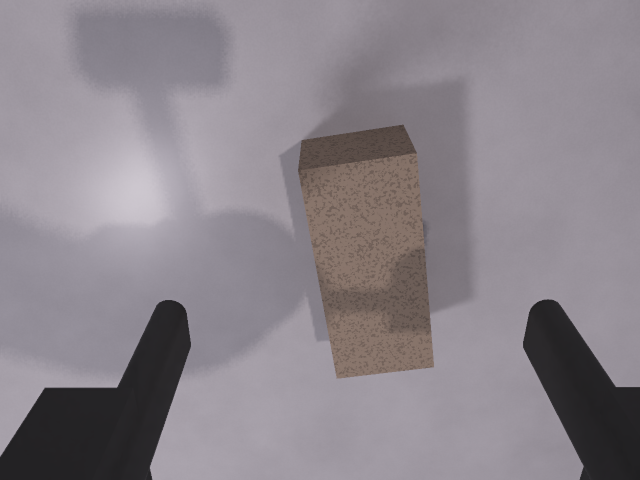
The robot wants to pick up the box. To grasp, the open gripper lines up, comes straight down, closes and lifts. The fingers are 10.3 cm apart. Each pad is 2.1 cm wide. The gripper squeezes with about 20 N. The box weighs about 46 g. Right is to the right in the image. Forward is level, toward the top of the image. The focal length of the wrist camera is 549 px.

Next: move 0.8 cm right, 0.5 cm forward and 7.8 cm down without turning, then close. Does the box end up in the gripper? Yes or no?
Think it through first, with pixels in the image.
Open fingertips: [245, 208] and [486, 207]
Their height above the table: 2.2 cm
Way in: clear.
The fingers overlap it by 1.7 cm from their tips.
Width at the pads: 4.6 cm
Once gripped, the pads press on it head-on.
Weight: about 46 g
Center of mass: [369, 255], 2.5 cm horizontally from the middle of where it's gripped
The pads can hold that.
Answer: Yes
